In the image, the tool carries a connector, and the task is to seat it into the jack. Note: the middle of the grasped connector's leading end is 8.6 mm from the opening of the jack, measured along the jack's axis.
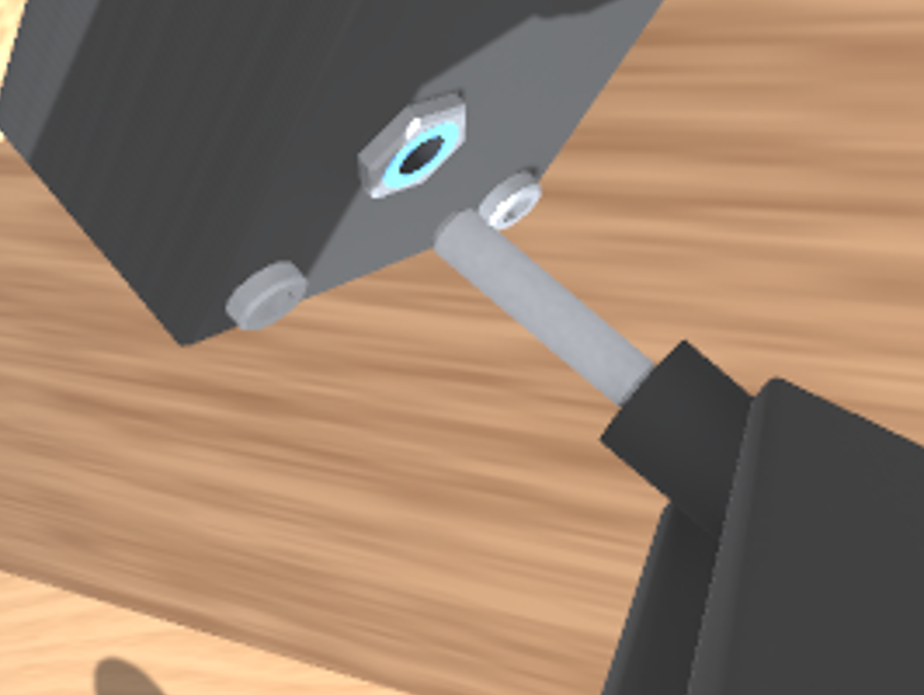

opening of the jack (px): [421, 155]
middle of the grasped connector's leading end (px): [446, 224]
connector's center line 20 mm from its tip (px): [664, 408]
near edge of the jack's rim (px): [414, 147]
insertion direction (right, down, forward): [-0.65, -0.76, 0.04]
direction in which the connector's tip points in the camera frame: [-0.76, -0.65, -0.02]
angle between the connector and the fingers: 64.1°
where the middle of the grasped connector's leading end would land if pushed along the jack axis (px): [368, 133]
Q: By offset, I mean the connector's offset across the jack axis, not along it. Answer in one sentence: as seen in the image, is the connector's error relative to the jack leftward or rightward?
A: Its error is leftward.
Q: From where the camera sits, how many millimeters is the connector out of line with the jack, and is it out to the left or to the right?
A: 1.9 mm, to the left
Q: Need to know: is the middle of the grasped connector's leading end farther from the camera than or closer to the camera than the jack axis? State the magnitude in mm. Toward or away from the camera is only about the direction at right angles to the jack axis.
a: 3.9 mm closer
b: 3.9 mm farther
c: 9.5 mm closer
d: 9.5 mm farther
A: c
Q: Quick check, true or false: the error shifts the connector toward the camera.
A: True
